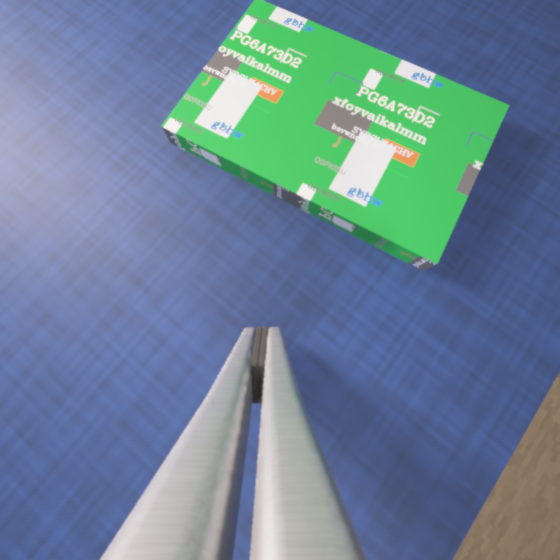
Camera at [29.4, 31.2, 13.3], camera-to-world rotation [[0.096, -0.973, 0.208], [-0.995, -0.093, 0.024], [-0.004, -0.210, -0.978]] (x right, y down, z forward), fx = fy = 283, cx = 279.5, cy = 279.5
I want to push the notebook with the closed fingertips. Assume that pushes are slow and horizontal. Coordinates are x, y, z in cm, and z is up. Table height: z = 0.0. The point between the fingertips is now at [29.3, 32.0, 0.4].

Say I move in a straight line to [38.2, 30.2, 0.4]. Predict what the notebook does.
It slides along with almost no turn.
